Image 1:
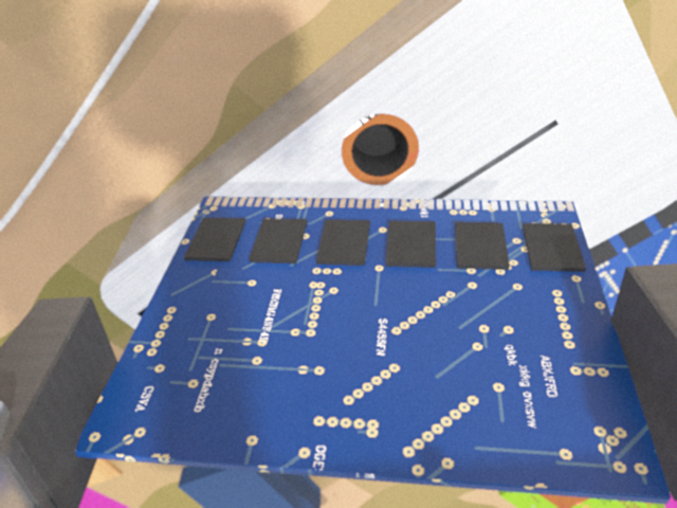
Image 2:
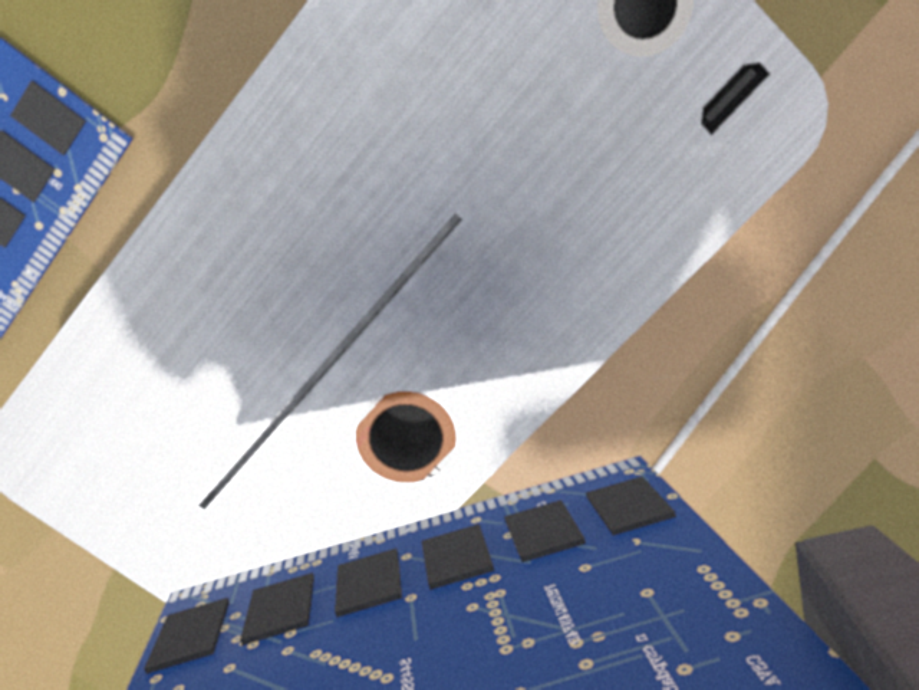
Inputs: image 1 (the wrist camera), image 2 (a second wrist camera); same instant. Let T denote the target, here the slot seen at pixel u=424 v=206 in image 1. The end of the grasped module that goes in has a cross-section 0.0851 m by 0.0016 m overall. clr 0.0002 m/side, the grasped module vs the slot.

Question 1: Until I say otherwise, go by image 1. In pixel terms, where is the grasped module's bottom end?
(380, 200)

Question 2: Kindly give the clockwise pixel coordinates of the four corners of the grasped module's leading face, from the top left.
(212, 195), (563, 200), (562, 206), (213, 201)

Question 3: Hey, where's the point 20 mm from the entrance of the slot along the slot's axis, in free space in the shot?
(434, 244)

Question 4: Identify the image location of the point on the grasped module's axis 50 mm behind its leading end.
(361, 372)

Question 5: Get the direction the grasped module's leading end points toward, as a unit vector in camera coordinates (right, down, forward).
[0.12, -0.65, 0.75]

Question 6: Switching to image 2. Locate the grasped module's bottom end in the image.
(410, 525)

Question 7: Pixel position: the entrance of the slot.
(321, 371)

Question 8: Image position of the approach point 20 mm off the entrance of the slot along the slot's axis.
(303, 411)

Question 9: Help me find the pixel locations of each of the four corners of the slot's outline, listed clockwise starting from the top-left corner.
(449, 218), (457, 225), (208, 506), (201, 500)

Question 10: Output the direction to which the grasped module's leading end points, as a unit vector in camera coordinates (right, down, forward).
[-0.12, -0.23, 0.97]

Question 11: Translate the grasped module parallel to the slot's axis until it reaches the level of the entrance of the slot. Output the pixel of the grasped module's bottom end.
(417, 445)

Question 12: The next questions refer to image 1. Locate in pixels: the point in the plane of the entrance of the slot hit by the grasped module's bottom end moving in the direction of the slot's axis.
(372, 143)

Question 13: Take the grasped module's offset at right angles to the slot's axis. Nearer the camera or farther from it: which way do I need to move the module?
Farther from it.

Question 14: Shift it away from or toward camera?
Away

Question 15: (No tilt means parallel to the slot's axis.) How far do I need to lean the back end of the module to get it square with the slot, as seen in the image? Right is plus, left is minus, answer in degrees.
9°

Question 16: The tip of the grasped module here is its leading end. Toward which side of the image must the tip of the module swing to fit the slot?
Left

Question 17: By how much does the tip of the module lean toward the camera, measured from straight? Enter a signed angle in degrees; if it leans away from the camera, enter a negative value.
3°

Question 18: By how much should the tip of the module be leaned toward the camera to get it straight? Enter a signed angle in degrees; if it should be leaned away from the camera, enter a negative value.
-3°

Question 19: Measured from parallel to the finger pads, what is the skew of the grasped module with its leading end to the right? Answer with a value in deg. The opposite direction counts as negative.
8

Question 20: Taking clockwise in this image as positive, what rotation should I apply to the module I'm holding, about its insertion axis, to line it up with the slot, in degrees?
-34°
